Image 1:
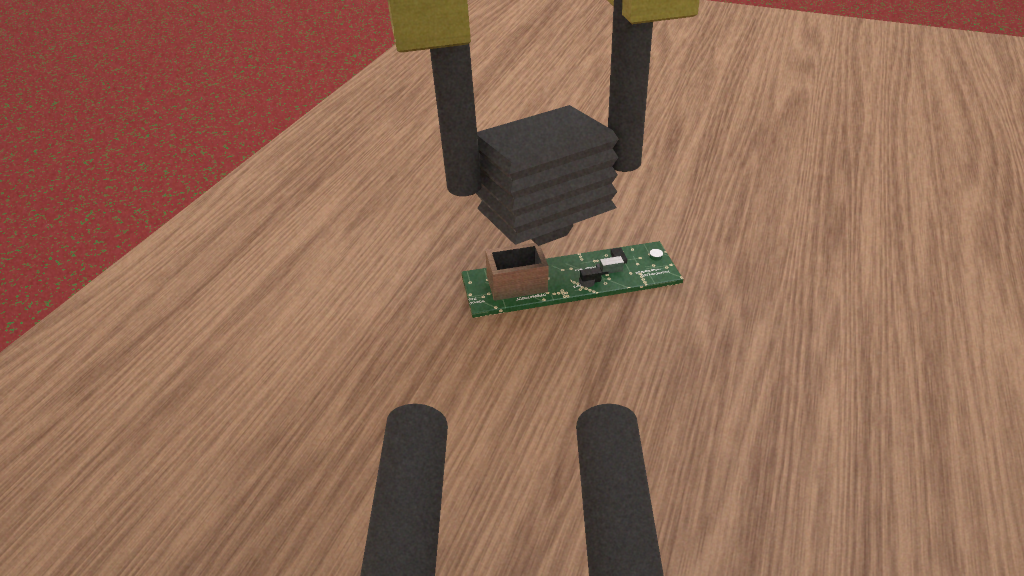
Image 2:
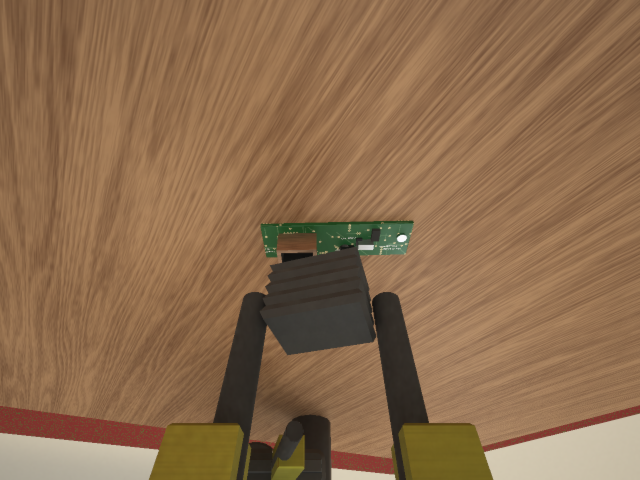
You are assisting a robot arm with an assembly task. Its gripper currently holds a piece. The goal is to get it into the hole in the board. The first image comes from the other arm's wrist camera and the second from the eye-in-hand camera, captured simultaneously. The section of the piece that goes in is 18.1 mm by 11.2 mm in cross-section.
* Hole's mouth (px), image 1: (516, 257)
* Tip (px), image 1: (547, 236)
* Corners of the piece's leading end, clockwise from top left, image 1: (528, 236), (556, 226), (567, 235), (538, 246)
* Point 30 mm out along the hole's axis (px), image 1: (515, 196)
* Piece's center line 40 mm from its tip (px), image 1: (543, 147)
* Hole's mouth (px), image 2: (297, 259)
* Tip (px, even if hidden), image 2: (321, 261)
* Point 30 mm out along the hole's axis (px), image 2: (295, 302)
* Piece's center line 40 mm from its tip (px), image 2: (320, 319)
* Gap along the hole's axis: 5.5 mm
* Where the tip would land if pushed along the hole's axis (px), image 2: (321, 254)
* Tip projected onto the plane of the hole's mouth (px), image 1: (547, 246)
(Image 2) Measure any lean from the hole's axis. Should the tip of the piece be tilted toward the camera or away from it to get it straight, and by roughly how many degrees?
Toward the camera, 5°
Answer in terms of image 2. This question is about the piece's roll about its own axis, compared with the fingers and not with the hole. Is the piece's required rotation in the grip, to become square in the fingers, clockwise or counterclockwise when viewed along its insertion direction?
Clockwise
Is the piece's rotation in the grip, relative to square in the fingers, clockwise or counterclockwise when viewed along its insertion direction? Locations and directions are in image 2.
Counterclockwise
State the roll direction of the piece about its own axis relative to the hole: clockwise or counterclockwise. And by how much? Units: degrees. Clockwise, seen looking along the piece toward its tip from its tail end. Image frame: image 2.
Counterclockwise, 16°
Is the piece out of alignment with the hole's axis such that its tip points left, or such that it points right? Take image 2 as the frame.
Right
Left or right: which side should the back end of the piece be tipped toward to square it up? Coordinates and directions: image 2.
Right
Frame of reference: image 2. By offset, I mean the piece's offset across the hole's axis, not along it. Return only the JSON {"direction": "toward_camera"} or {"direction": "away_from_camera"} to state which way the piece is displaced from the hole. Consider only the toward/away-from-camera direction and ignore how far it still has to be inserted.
{"direction": "toward_camera"}
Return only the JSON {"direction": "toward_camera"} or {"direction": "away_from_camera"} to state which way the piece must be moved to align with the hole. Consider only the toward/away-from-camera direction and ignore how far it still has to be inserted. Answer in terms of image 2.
{"direction": "away_from_camera"}
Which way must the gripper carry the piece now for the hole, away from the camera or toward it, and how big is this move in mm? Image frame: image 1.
Toward the camera, 7.5 mm.
